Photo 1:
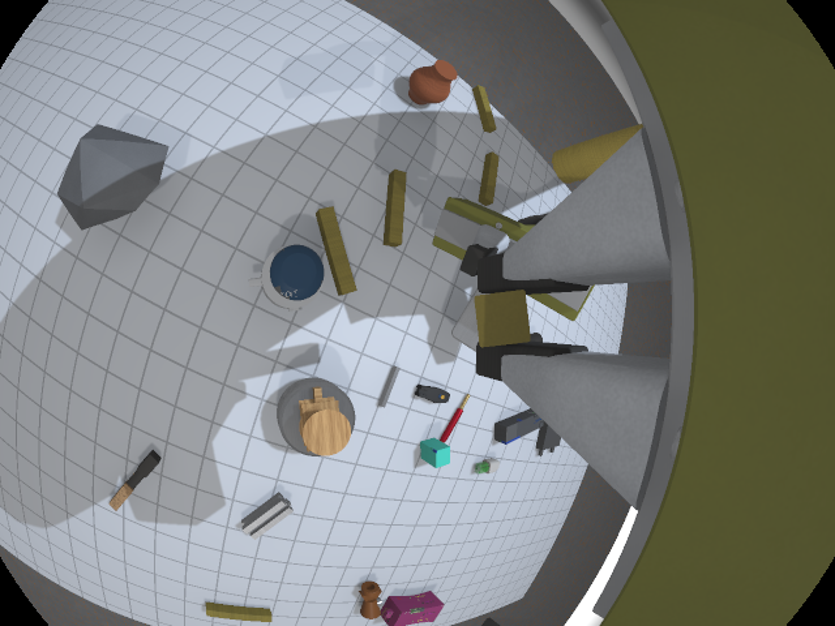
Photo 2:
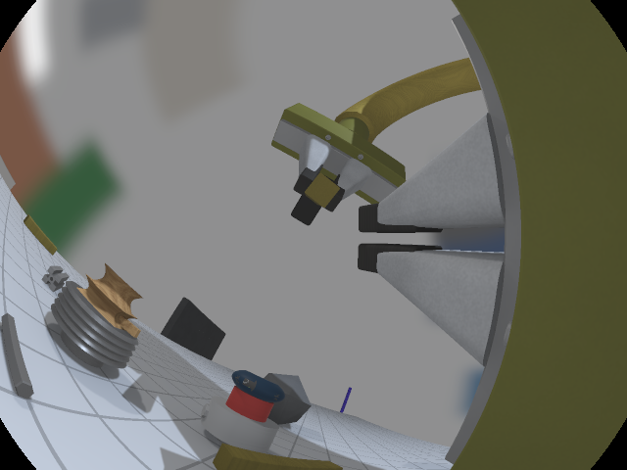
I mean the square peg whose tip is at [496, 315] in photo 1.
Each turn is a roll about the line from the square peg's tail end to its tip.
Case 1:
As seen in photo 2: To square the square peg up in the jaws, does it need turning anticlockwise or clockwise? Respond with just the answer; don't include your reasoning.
anticlockwise
